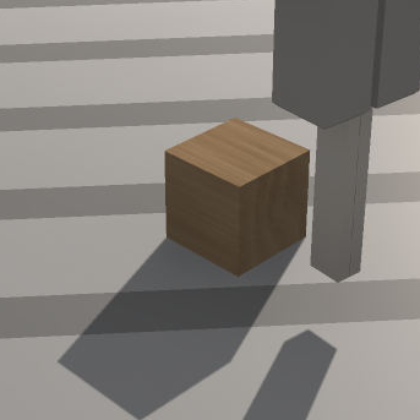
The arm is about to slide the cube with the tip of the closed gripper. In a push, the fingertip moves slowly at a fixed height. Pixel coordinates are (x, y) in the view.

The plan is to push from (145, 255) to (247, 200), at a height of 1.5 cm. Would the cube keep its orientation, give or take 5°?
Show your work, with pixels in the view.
In the view, it goes mostly right.
The center of mass is at (236, 194).
The push's line passes below the center of mass.
Pushing right, below the center of mass, turns it counterclockwise.
Answer: No.
